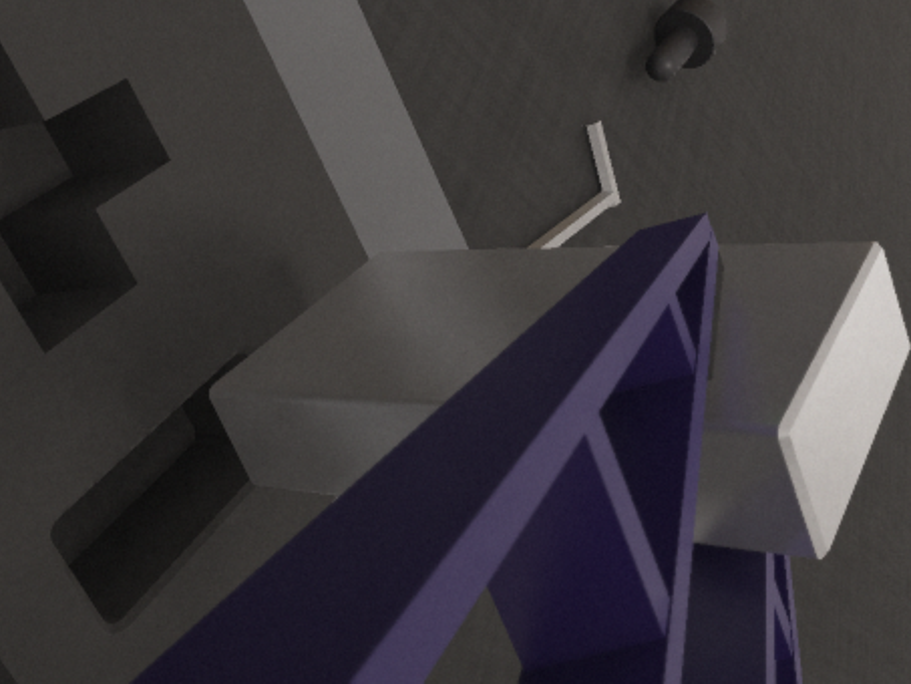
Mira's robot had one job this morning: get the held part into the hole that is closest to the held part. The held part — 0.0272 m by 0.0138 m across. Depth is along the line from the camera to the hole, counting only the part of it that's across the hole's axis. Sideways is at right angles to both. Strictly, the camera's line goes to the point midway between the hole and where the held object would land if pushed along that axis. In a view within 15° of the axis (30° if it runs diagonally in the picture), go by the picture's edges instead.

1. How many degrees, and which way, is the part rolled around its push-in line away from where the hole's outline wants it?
2° clockwise.
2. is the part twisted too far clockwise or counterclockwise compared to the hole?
clockwise
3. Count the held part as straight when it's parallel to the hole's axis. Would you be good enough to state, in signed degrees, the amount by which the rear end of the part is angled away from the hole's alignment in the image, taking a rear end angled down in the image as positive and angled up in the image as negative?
+4°
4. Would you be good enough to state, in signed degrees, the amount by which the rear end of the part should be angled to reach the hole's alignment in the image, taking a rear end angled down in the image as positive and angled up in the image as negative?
-4°
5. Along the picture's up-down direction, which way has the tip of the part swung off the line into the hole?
Upward
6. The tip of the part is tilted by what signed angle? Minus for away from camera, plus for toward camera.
-5°
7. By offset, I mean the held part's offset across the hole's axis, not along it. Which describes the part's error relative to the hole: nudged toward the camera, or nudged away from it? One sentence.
It's nudged away from the camera.
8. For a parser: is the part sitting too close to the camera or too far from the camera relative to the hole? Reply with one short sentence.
It is too far from the camera.
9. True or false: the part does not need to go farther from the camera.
True
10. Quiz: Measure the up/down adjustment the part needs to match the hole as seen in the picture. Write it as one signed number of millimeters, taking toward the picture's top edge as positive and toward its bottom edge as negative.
-13 mm
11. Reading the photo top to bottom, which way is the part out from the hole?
Toward the top
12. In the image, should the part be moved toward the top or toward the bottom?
Bottom
